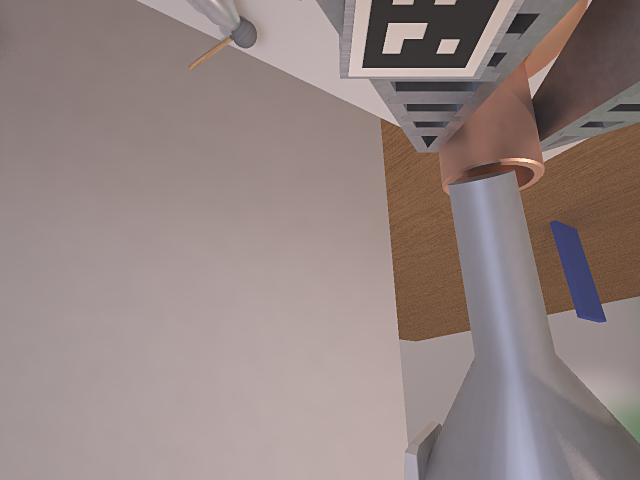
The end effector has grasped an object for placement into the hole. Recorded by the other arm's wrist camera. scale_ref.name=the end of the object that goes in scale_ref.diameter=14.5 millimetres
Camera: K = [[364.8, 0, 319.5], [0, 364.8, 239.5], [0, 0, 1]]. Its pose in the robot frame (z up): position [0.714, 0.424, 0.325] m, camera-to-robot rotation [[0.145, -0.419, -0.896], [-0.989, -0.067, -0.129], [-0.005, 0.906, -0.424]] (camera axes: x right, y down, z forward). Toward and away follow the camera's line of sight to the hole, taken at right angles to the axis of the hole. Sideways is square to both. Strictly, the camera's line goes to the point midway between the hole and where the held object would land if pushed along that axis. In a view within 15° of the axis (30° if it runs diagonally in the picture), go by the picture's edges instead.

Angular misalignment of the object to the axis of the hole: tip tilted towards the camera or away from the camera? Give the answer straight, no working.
towards
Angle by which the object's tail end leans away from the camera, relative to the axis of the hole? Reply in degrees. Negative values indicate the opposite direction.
27
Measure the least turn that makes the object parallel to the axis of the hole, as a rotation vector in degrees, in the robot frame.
[-17, 21, -2]
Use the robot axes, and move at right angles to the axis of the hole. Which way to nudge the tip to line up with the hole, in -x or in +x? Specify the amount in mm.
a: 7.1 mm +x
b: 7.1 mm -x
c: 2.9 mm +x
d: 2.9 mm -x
b
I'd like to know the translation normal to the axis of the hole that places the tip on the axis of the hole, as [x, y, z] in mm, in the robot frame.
[-7.1, -7.2, -1.4]
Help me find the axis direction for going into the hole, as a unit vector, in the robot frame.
[0.16, 0.03, -0.99]
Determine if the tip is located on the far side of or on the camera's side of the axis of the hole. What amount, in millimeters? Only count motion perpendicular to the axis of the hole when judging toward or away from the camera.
camera's side, 10.1 mm
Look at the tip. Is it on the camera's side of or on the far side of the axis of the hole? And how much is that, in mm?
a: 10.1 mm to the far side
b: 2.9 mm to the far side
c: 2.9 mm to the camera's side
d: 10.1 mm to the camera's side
d
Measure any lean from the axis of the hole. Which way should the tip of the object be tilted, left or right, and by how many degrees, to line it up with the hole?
Right, 2 degrees
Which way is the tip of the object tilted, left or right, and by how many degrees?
Left, 2 degrees
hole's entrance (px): (491, 182)
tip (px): (480, 177)
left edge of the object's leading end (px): (448, 184)
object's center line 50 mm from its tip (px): (525, 416)
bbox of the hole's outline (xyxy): [451, 164, 534, 196]
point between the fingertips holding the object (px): (534, 458)
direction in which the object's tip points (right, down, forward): [-0.24, -0.96, -0.13]
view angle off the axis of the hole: 68°
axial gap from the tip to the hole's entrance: 2.8 mm
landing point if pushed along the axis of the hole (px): (478, 164)
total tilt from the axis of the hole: 27°
